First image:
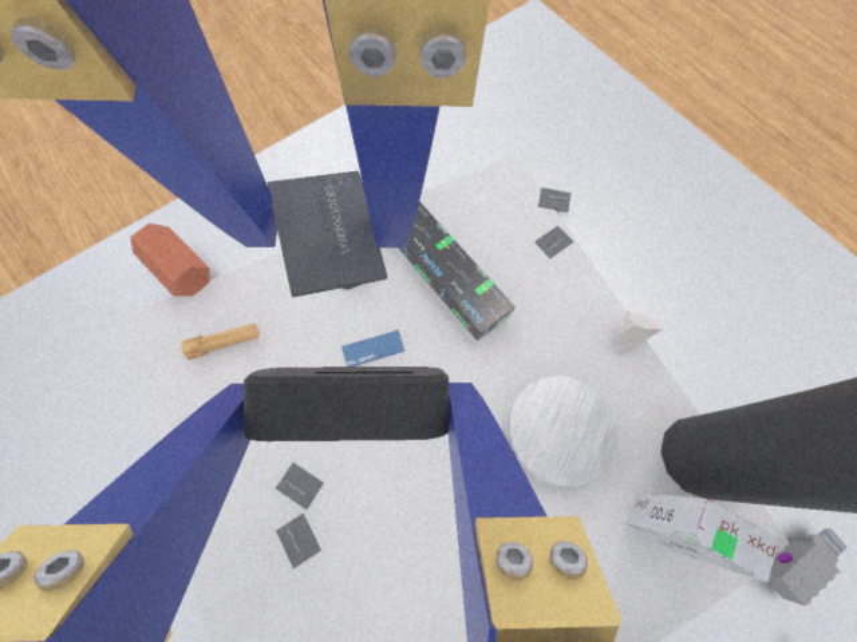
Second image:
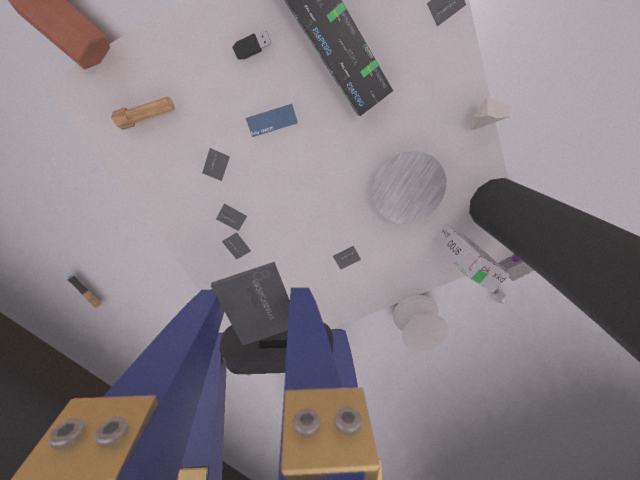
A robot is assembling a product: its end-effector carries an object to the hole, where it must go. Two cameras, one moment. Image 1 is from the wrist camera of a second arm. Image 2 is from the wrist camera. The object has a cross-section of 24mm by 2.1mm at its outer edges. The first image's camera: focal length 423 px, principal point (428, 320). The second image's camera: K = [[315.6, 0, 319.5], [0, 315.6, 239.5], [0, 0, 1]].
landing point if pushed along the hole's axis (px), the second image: (274, 357)
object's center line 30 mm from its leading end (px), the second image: (244, 277)
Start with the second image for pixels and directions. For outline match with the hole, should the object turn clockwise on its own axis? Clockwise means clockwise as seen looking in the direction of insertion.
yes
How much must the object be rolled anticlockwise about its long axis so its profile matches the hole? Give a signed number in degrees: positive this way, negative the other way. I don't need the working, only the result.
-11
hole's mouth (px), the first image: (364, 372)
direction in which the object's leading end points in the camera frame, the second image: [0.24, 0.84, 0.49]
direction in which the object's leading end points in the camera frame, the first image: [0.27, 0.93, -0.23]
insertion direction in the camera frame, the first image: [0.00, 1.00, 0.03]
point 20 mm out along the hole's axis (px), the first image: (364, 297)
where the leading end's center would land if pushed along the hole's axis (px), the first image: (341, 376)
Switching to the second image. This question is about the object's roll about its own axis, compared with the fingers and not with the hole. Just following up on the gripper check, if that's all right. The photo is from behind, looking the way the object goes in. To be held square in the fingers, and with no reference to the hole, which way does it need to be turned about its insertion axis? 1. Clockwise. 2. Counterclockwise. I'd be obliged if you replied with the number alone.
1
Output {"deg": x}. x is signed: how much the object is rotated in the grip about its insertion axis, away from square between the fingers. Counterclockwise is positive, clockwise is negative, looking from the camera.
{"deg": 9}
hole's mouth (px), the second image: (286, 343)
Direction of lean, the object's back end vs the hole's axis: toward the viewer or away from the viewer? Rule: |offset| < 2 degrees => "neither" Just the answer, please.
away
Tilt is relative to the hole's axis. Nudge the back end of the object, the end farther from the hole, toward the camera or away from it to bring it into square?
Toward the camera
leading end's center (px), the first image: (340, 287)
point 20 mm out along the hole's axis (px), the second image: (284, 322)
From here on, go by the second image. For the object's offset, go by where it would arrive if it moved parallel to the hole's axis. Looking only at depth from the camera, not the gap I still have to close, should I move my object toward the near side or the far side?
Toward the far side.
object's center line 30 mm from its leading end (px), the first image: (315, 184)
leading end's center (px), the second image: (271, 334)
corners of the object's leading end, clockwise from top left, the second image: (243, 342), (298, 322), (299, 326), (243, 346)
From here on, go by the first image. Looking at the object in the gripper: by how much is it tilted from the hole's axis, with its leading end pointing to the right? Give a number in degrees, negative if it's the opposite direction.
13
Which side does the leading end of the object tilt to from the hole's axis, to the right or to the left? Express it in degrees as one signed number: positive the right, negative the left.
13
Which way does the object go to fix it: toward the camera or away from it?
Away from the camera, 5.9 mm.
